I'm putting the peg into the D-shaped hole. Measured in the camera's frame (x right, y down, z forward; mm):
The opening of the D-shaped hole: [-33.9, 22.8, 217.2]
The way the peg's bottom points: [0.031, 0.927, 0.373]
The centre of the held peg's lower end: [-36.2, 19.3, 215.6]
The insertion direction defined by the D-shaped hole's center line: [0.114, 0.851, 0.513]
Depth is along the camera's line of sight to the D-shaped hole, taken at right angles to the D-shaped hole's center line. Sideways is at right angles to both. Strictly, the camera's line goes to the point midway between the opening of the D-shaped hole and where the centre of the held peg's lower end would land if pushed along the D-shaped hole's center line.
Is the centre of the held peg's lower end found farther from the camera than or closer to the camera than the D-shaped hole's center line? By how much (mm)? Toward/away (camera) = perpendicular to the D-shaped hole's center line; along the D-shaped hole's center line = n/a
farther, 0.9 mm
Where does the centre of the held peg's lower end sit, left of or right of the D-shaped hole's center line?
left
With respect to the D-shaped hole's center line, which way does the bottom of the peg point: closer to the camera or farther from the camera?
closer
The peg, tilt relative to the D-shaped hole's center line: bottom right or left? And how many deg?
left, 7°
